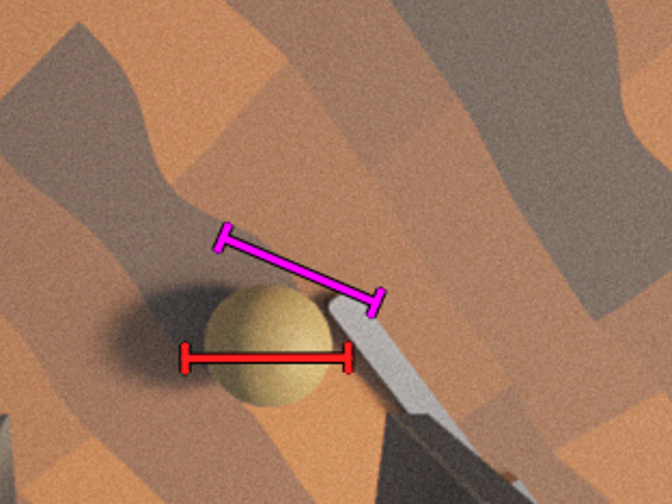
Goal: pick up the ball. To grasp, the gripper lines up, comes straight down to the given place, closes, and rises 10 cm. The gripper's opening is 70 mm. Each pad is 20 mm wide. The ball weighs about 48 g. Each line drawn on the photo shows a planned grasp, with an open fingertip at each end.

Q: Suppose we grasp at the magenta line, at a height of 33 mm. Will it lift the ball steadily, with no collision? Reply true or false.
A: false
